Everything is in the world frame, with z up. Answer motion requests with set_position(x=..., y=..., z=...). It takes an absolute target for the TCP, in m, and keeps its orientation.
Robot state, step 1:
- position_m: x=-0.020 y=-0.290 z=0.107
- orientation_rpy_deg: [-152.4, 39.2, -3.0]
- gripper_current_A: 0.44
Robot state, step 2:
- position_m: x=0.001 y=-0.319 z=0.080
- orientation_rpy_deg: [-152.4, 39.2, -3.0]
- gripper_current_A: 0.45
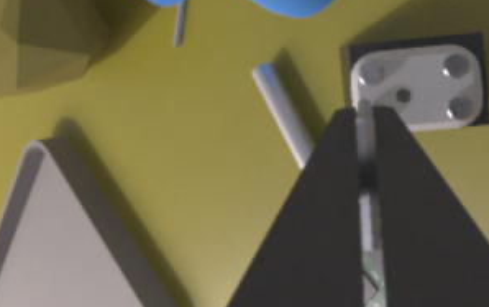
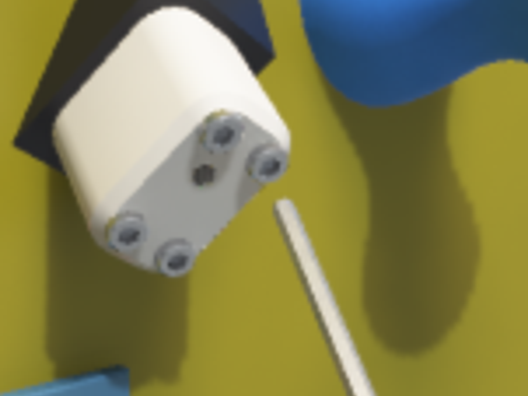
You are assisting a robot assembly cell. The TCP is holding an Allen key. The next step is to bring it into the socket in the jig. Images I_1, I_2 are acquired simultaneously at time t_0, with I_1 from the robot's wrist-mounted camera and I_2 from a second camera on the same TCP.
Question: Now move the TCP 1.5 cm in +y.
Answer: set_position(x=0.001, y=-0.304, z=0.080)
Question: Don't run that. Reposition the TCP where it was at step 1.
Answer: set_position(x=-0.020, y=-0.290, z=0.107)
